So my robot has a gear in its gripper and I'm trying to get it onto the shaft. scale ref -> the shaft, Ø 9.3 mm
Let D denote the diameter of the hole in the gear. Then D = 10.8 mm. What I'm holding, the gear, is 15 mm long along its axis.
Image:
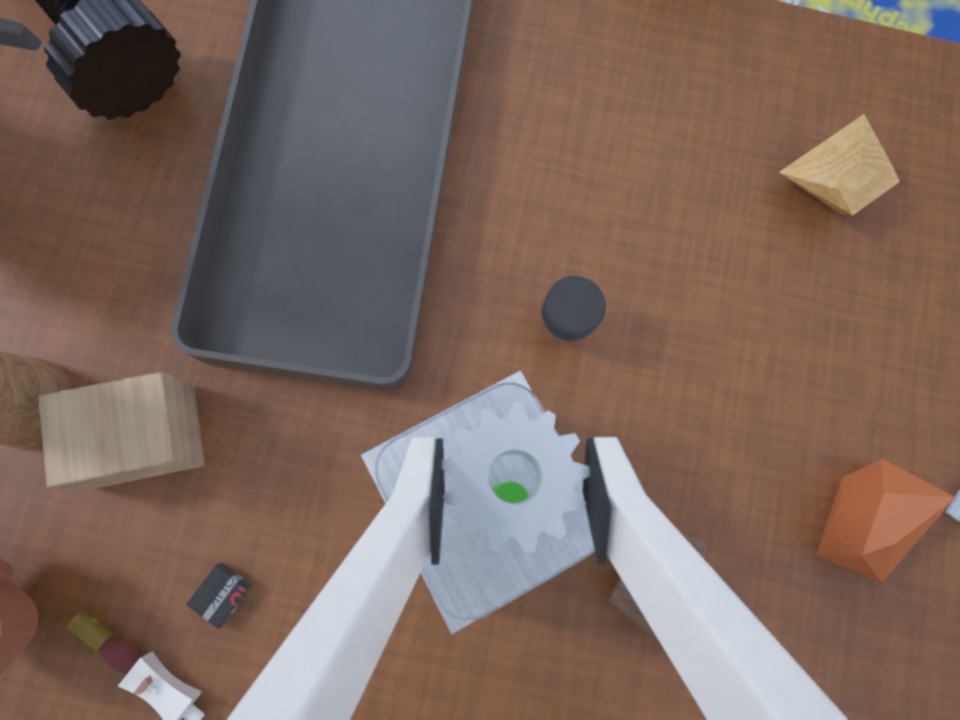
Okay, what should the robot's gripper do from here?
Swing the gear's back end 3° right, pivoting on its leading end. Shift the gear 0.23 cm right and 0.47 cm down in the image. Then guide it straight on.
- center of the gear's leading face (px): (511, 478)
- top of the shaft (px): (511, 499)
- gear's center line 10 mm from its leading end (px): (514, 477)
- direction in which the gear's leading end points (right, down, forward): [0.00, 0.20, 0.98]
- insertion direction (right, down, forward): [-0.06, 0.20, 0.98]
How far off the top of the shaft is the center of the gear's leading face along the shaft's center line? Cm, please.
Hard to tell when looking along the axis: probably 1.30 to 3.20 cm. A side view would help.
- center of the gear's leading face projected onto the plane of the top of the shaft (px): (502, 481)
